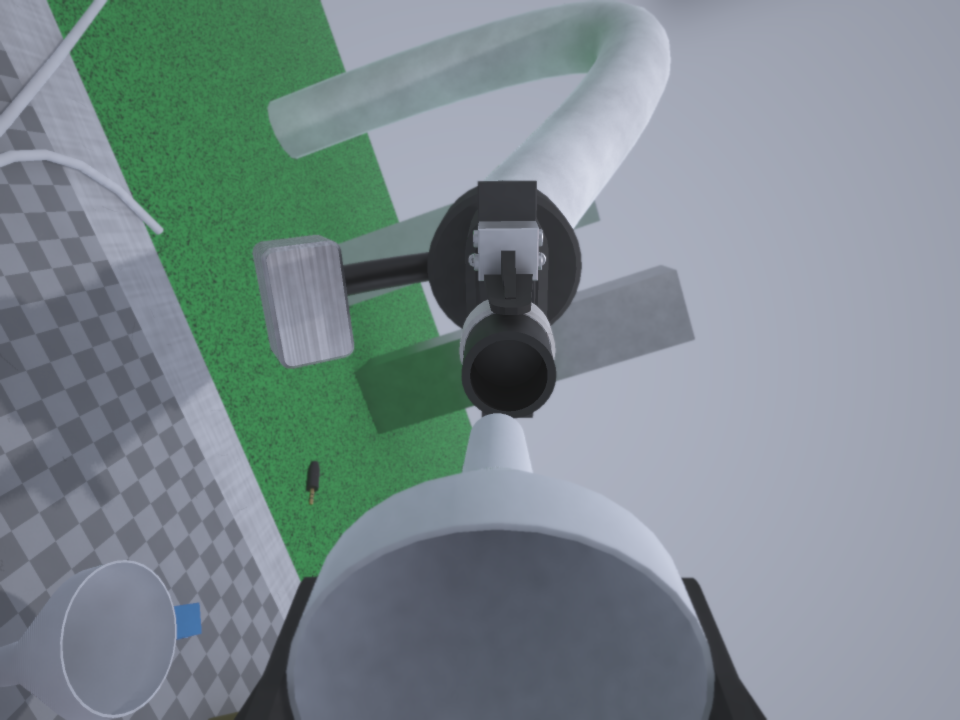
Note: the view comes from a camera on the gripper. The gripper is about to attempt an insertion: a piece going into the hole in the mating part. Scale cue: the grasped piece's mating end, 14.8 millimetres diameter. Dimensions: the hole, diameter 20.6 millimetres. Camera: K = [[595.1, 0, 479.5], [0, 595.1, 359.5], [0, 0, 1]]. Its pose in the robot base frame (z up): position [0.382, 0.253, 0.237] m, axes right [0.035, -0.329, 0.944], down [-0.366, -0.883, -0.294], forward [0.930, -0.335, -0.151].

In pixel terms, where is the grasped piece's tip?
(497, 437)

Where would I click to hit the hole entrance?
(508, 376)

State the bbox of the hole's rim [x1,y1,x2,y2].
[470, 340, 547, 411]

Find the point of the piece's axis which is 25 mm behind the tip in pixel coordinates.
(497, 505)

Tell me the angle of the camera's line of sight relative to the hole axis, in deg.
23°

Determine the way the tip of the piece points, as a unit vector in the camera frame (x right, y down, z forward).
[0.02, -0.36, 0.93]

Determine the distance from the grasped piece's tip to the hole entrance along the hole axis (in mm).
31.2 mm

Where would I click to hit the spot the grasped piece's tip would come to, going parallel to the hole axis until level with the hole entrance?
(496, 381)

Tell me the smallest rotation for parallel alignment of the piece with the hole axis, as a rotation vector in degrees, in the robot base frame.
[0, 0, 0]

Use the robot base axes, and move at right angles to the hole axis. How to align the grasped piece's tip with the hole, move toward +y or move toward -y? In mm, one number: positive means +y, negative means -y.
0.2

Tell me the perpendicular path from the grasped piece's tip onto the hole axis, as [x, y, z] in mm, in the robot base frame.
[0.0, 0.2, 3.5]

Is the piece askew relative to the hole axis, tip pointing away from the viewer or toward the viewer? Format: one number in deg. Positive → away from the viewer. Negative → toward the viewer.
0

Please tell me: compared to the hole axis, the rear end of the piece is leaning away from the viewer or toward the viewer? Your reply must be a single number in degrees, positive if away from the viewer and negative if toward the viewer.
0

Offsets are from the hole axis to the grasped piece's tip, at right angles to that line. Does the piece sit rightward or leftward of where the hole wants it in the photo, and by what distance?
Leftward, 3.3 mm

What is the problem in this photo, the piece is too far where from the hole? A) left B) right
A

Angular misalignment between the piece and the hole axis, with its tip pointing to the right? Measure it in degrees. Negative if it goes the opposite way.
0

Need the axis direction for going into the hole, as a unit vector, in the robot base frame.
[1.00, 0.00, -0.01]

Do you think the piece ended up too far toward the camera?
No
